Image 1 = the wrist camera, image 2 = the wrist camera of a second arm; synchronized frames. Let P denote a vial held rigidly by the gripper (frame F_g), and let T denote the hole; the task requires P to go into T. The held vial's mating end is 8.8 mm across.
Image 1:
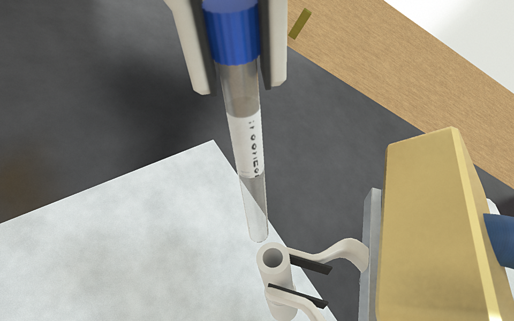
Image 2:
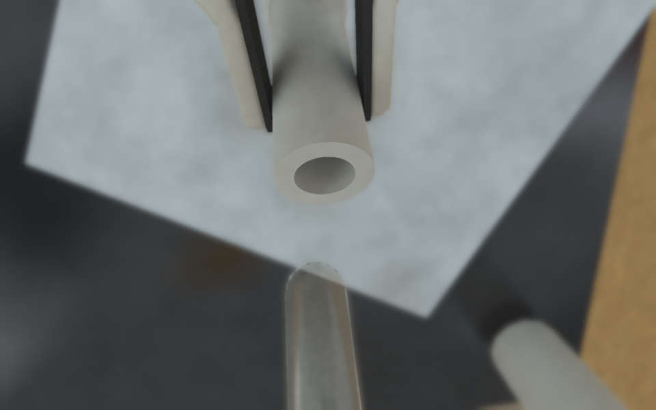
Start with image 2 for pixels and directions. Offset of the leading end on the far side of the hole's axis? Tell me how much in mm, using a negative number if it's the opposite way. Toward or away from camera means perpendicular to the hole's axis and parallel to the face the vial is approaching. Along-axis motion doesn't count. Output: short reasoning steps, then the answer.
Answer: Image 2: leading end at (313, 265), hole at (324, 176)
Image 1: leading end at (259, 236), hole at (272, 257)
Let g be the gap along the axis, d the offset away from image 2's camera, and s the offset to the right in image 2
s ≈ -2.9 mm
In image 2 it looks 12.9 mm out along the axis: 0.8 g + 0.6 d + 0.02 s = 12.9
In image 1 it looks -3.9 mm across the axis (right is positive): -0.88 d - 0.47 s = -3.9
Solving: g = 11.7 mm, d = 6.0 mm
So: 6.0

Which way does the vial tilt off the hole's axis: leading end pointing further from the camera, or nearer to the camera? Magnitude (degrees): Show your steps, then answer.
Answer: If it were straight, the vial would be seen about 67° from end-on
It's seen about 63° from end-on
Its tail end leans 67 - 63 = 4° nearer to the camera, so its leading end points further from the camera
So: further, 4°
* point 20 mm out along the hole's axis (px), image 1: (267, 236)
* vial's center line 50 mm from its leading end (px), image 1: (249, 162)
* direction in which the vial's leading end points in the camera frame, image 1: [0.06, 0.67, 0.74]
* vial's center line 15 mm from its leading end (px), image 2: (322, 373)
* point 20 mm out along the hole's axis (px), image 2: (339, 306)
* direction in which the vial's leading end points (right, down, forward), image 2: [-0.09, -0.80, 0.60]
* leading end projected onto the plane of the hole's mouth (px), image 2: (308, 200)
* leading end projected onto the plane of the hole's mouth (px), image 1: (262, 248)

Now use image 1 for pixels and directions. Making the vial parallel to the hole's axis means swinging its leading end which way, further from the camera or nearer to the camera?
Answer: nearer

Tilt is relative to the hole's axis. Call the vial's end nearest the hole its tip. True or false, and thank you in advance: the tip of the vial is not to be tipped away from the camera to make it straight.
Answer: True
